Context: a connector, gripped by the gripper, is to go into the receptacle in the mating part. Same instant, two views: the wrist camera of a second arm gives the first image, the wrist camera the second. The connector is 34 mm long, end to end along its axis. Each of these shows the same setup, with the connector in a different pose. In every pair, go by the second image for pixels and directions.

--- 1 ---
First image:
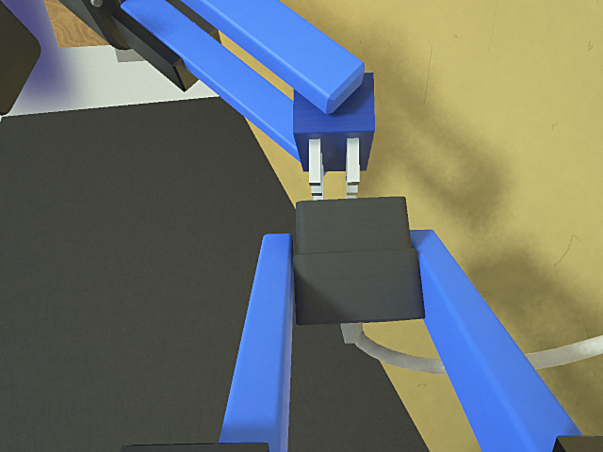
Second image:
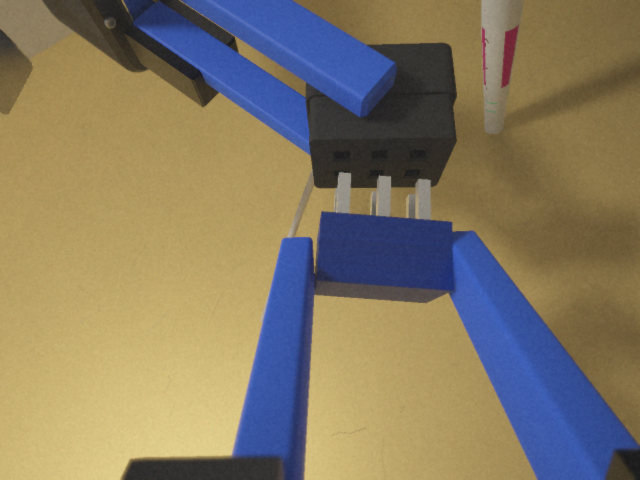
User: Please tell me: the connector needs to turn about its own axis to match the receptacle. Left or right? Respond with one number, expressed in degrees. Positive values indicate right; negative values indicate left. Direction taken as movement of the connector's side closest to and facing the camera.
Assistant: -6

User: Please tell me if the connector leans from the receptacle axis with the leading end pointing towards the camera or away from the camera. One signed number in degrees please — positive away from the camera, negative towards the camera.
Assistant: -3

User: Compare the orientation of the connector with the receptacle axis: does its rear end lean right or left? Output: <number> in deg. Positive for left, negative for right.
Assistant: 4

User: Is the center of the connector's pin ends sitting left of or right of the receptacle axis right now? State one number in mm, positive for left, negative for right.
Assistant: -0.3
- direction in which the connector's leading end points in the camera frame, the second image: [0.07, -0.96, 0.28]
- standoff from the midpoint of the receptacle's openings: 8.8 mm

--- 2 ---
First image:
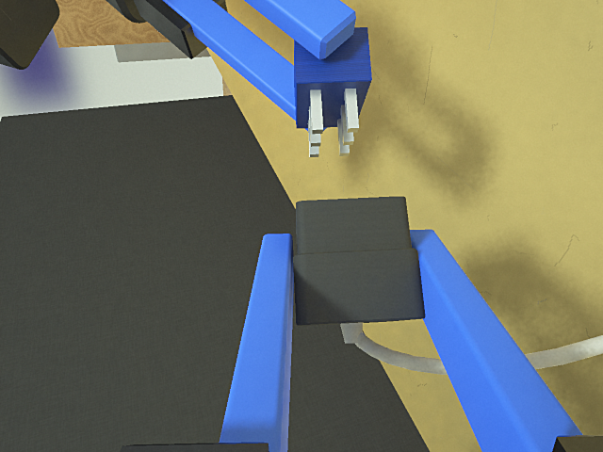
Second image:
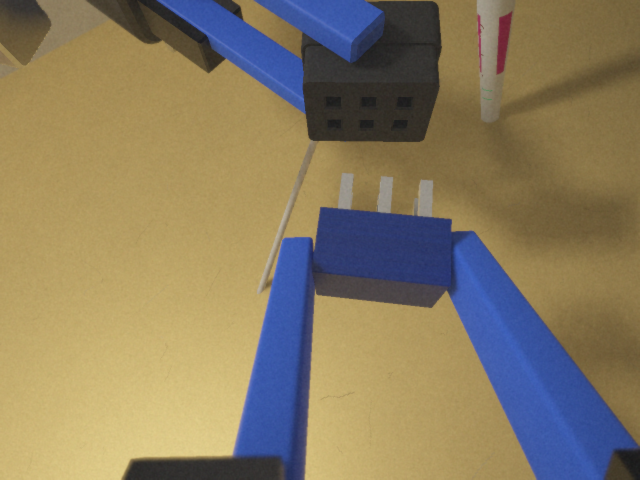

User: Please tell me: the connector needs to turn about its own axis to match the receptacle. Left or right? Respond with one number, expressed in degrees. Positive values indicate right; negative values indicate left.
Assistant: 0

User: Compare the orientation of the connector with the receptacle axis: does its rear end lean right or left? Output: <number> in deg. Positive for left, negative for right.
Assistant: 5

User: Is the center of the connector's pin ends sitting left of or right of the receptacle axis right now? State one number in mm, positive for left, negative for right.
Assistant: -5.5
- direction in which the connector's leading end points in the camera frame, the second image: [0.13, -0.92, 0.37]
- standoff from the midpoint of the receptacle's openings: 30.1 mm

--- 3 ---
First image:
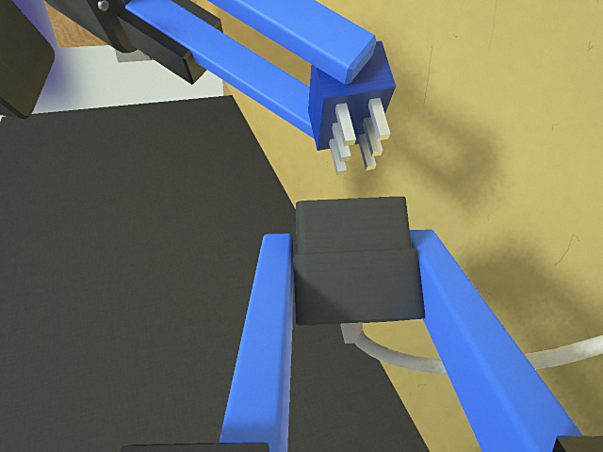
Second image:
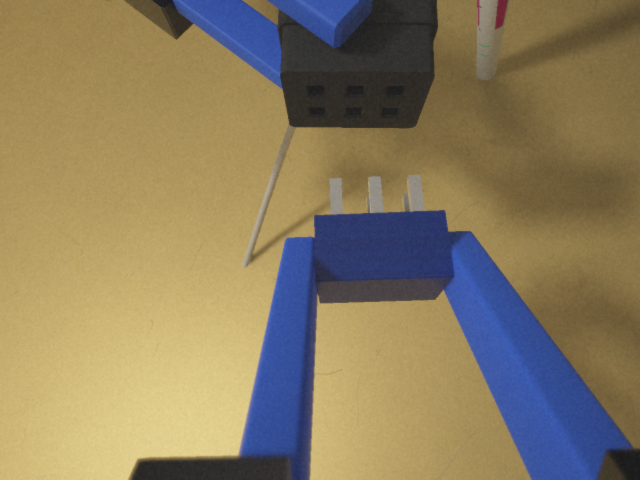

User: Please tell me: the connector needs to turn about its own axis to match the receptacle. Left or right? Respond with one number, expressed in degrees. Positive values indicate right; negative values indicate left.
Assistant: 1

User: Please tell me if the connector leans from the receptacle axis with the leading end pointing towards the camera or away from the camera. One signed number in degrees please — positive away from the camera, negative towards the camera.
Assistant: 8

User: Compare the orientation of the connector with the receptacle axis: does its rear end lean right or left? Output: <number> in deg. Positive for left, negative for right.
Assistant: -3

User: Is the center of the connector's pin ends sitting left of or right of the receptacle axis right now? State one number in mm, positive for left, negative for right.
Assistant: -5.9
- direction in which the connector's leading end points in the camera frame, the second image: [-0.02, -0.93, 0.38]
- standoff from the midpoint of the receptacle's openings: 25.2 mm
